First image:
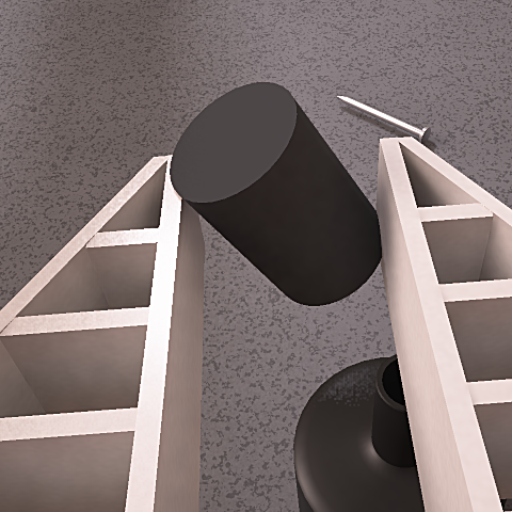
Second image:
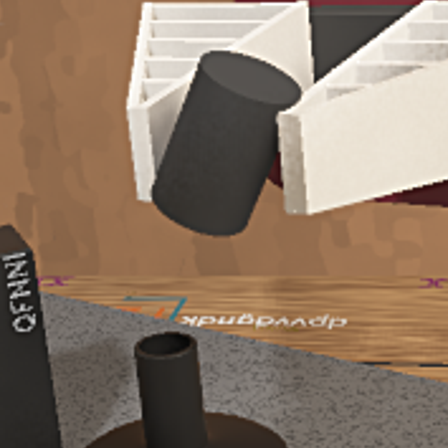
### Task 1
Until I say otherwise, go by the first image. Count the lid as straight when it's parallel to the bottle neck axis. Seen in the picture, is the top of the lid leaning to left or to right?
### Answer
left
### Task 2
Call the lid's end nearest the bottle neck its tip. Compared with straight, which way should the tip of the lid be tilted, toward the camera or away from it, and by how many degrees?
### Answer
Toward the camera, 9°
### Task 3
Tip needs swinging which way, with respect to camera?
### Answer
Toward the camera.
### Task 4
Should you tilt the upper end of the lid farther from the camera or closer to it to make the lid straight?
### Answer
farther
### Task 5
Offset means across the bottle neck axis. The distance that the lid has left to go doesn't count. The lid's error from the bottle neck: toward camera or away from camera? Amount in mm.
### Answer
Away from camera, 1.9 mm.
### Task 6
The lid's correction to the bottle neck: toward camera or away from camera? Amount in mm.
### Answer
Toward camera, 1.9 mm.
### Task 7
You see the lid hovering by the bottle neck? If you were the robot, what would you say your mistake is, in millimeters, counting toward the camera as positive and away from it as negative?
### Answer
-1.9 mm
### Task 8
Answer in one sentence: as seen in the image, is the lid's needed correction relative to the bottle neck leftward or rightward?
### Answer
Its needed correction is rightward.
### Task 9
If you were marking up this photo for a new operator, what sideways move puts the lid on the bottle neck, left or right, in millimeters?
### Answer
Right, 12.6 mm
